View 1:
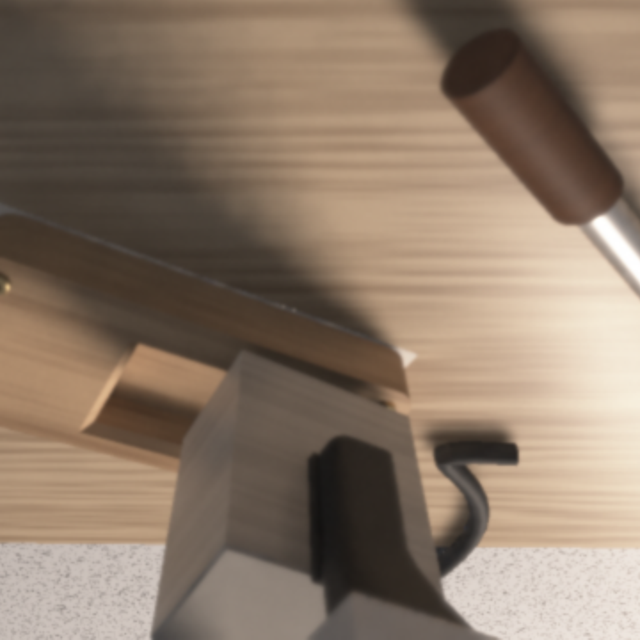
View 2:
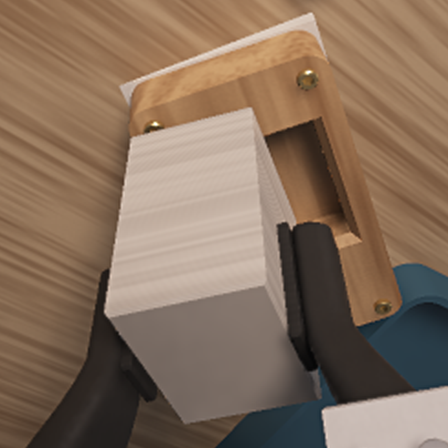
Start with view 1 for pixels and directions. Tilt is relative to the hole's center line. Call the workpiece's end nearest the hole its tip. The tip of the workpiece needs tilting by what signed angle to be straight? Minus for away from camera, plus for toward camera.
+7.3°
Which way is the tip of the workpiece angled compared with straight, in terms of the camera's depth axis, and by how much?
Away from the camera, 7.3°
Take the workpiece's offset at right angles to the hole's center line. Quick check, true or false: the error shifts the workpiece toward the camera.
True
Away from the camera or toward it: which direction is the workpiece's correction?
Away from the camera.
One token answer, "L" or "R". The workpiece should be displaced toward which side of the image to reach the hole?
L
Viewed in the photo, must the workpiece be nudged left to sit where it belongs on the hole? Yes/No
Yes
